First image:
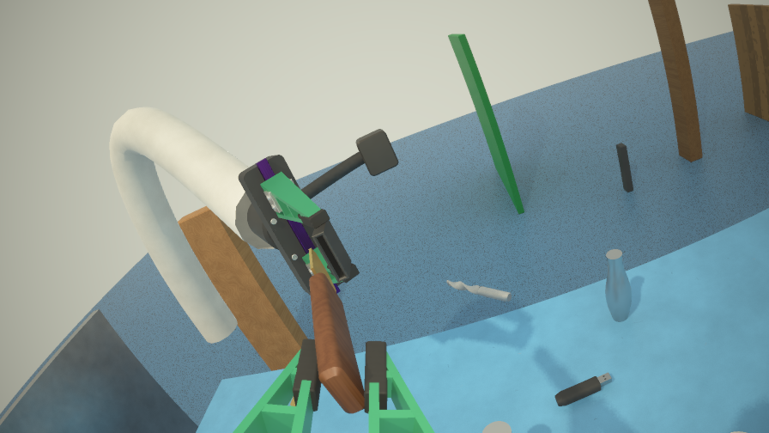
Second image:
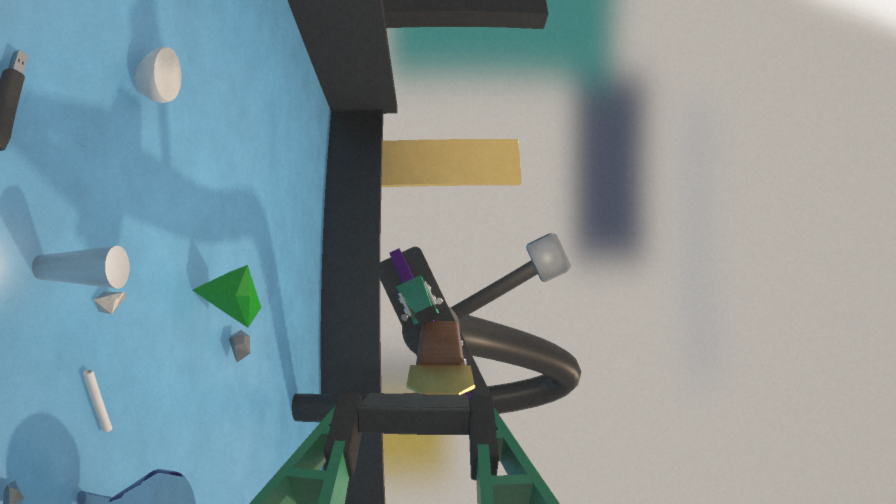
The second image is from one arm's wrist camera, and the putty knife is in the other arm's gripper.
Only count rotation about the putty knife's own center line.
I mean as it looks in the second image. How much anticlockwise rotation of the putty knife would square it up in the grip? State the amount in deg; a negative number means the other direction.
27
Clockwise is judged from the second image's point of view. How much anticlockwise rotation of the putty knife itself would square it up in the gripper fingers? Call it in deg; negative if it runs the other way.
27
